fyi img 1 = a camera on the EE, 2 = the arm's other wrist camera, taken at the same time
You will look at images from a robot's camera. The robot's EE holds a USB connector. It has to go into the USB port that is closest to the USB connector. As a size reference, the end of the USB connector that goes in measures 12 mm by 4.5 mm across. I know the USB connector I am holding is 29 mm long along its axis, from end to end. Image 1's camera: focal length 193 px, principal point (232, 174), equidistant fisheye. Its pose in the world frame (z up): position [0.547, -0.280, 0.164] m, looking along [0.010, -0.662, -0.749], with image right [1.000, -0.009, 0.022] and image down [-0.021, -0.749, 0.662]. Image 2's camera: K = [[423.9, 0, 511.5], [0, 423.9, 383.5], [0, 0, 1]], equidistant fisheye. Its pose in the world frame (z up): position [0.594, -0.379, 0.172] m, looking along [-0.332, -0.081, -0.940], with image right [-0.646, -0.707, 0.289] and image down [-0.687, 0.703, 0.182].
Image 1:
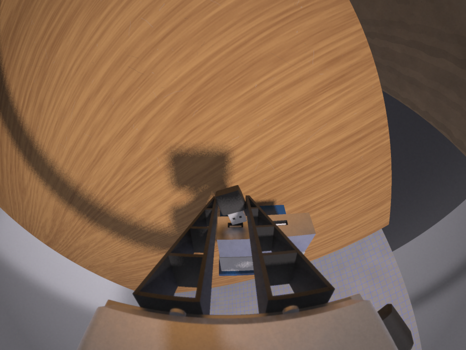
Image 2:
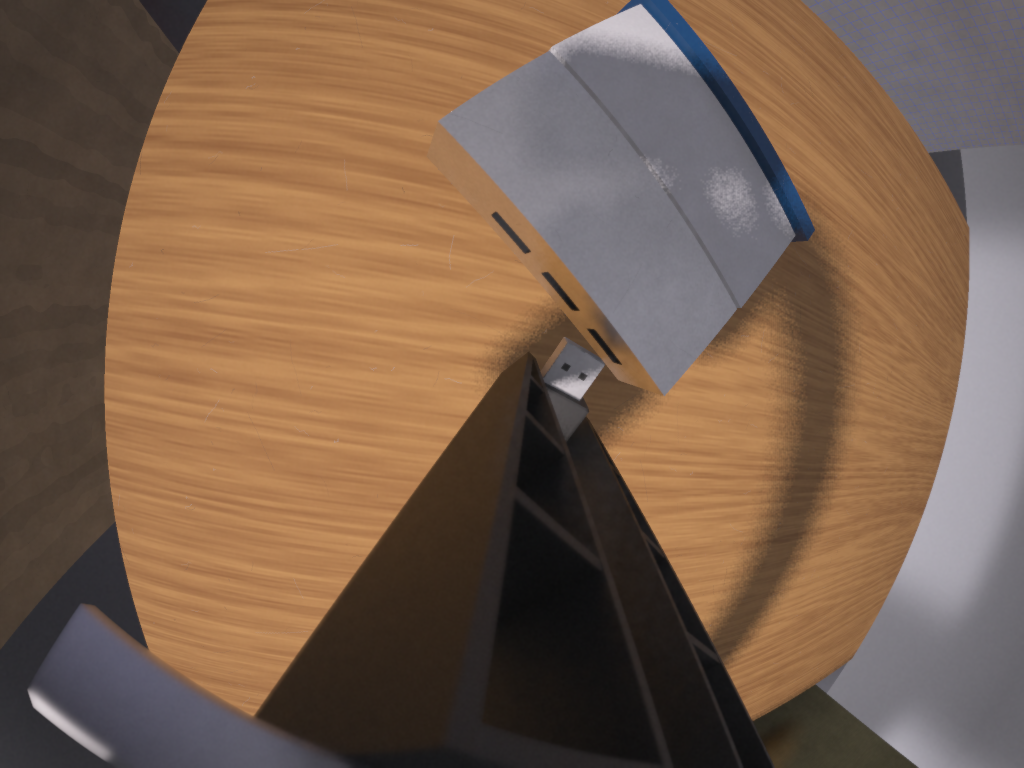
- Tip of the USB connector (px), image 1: (239, 221)
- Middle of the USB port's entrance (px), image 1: (235, 225)
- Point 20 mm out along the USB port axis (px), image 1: (235, 209)
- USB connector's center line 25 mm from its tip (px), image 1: (228, 195)
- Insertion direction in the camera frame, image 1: [0.01, 0.75, 0.66]
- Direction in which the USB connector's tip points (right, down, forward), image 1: [0.33, 0.87, 0.37]
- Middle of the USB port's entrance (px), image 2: (604, 346)
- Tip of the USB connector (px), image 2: (585, 350)
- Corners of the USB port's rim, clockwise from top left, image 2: (585, 328), (595, 329), (622, 365), (613, 362)
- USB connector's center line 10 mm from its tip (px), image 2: (563, 381)
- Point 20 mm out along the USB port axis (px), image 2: (550, 402)
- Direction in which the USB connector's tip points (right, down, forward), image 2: [0.52, -0.79, -0.32]
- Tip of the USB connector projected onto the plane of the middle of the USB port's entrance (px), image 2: (597, 337)
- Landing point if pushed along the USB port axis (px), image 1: (239, 224)

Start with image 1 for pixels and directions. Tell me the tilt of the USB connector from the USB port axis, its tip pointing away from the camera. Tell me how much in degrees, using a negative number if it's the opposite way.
-18

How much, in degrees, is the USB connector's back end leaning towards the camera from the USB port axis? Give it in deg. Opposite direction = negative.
-18

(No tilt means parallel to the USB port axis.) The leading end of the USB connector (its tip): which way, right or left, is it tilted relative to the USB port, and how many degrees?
Right, 19°
